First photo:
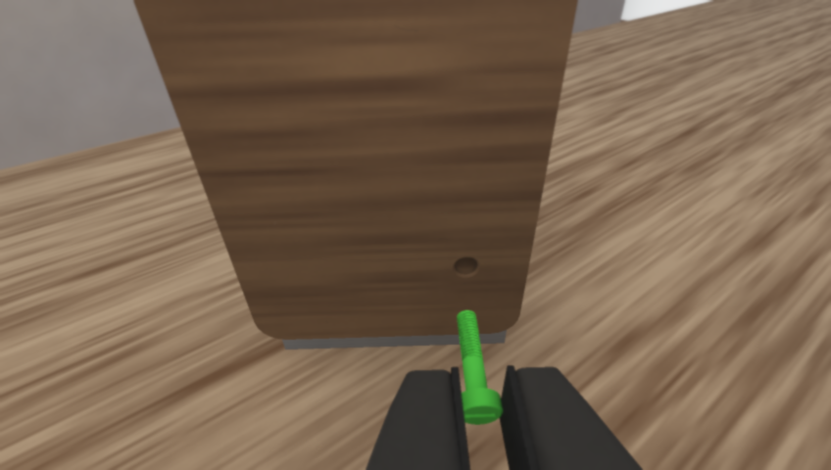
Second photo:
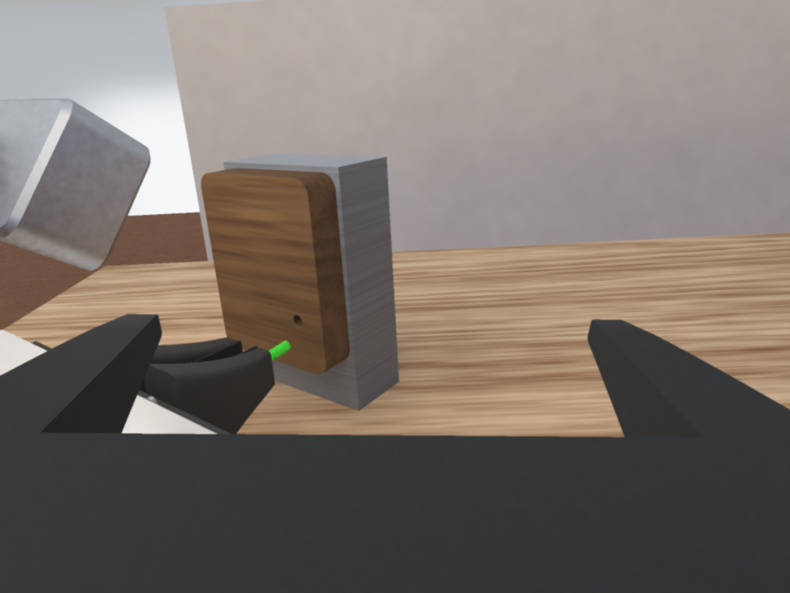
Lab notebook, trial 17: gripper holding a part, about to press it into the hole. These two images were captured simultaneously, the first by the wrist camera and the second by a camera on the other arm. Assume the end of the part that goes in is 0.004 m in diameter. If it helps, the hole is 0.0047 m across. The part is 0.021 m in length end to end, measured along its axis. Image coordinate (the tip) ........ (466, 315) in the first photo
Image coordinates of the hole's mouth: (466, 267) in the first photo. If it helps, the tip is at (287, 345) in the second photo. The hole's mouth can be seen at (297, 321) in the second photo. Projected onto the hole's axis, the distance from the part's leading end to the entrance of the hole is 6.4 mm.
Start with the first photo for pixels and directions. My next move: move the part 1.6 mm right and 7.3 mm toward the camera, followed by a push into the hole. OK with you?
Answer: No. Tilt the part's back end 5° toward the camera, pivoting on its tip. Then make that move, and guide it straight in.
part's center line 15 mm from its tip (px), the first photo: (475, 384)
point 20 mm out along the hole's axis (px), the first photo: (480, 346)
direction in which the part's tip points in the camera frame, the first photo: [-0.02, -0.66, 0.75]
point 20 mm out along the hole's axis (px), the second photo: (258, 340)
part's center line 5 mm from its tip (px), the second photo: (277, 351)
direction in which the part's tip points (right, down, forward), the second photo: [0.58, -0.39, 0.71]
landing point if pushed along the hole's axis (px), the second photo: (298, 339)
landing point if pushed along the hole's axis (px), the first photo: (462, 293)
